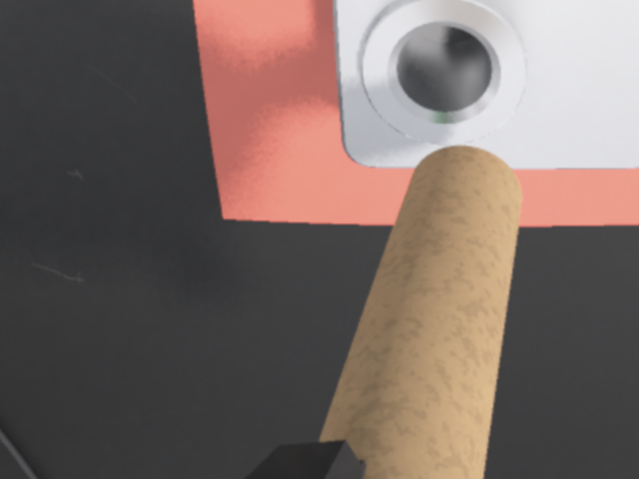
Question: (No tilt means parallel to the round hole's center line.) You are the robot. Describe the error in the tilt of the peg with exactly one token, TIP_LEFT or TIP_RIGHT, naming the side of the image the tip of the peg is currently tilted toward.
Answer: TIP_RIGHT

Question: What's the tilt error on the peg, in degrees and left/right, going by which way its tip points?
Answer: 7° right

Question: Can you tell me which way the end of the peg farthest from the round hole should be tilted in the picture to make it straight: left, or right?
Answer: Right

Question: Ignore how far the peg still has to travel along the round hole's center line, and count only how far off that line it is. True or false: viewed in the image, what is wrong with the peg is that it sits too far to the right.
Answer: True

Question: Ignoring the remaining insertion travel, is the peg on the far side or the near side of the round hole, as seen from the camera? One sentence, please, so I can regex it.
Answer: It is on the far side.

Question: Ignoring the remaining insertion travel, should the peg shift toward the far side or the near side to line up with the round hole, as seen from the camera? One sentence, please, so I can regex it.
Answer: It should shift toward the near side.
